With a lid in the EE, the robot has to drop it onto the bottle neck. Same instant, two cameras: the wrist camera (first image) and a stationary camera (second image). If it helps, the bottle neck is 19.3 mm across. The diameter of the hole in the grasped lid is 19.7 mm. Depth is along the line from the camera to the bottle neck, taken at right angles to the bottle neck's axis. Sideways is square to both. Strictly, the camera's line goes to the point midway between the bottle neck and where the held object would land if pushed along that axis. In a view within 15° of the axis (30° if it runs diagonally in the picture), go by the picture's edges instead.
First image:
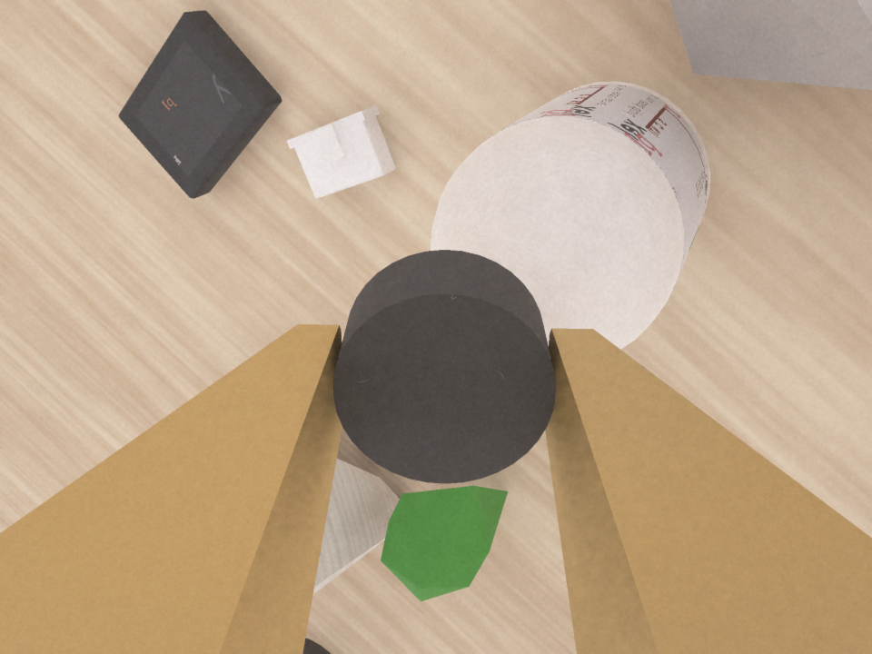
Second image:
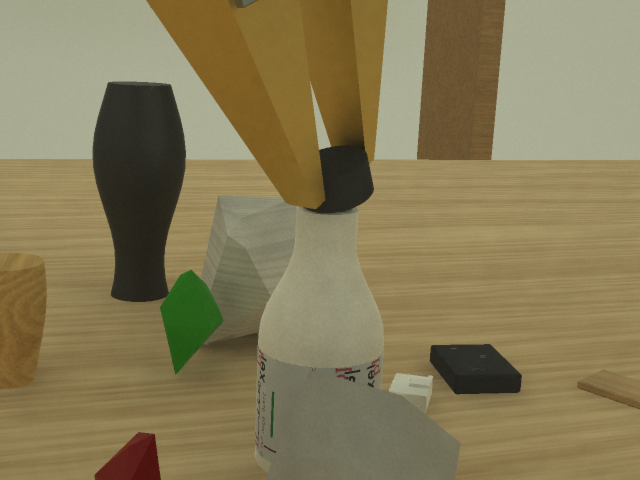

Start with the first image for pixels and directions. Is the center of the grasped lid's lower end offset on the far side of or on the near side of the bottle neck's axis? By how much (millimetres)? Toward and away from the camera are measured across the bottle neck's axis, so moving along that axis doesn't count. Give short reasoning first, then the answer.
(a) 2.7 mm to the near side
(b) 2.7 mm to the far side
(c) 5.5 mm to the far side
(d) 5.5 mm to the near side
The first image: leading end at (445, 340), bottle neck at (460, 353)
The second image: leading end at (337, 195), bottle neck at (327, 207)
Let g be the gap along the axis, d the offset away from the first image's camera, and s the offset to the right in the first image
s ≈ -2.3 mm
In the first image it looks 0.1 mm out along the axis: 0.56 g + 0.83 d + 0.02 s = 0.1
In the second image it looks 3.8 mm out along the axis: 0.98 g + 0.18 d - 0.06 s = 3.8
Solving: g = 4.2 mm, d = -2.7 mm
Answer: a
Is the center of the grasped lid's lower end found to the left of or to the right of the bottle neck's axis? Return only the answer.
left
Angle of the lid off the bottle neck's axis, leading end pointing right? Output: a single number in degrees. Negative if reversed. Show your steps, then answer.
Leading end at (445, 340)
10 mm back along its center line: (444, 387)
If it were straight, that would be at (408, 380)
The difference has a component of 31.3 px right
At about 9.7 px/mm, that's 31.3 / 9.7 = 3.2 mm
Its back end leans asin(3.2 / 10) = 19° that way, so its leading end points left
Answer: -19
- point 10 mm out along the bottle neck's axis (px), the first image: (426, 391)
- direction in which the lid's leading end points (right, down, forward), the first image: [0.02, -0.46, 0.89]
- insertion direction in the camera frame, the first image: [0.39, -0.39, 0.83]
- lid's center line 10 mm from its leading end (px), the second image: (331, 166)
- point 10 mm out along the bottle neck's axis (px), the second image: (329, 175)
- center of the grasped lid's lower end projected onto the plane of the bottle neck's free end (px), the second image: (337, 209)
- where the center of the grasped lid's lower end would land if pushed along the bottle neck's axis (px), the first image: (458, 326)
